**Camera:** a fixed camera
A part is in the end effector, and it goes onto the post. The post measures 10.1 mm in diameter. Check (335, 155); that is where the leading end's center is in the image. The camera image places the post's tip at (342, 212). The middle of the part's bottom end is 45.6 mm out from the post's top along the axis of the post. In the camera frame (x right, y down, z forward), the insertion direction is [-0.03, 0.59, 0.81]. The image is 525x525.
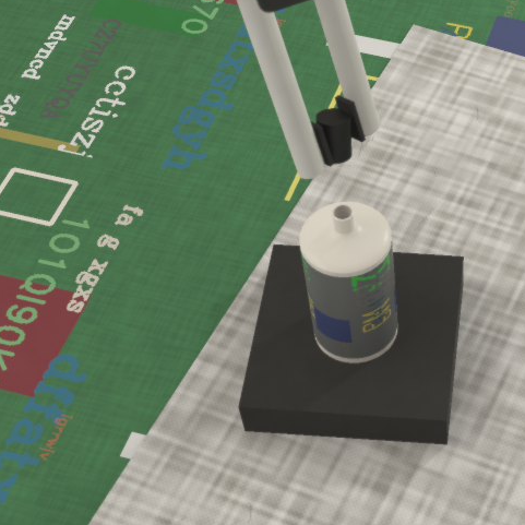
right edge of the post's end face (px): (353, 211)
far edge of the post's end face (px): (341, 203)
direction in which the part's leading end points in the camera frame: [-0.04, 0.79, 0.62]
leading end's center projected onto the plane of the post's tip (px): (343, 224)
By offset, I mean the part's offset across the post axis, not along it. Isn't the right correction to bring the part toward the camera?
No
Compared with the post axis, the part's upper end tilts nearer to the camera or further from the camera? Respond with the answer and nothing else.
further
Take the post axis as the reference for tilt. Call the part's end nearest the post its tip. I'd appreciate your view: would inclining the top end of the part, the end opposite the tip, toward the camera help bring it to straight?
Yes
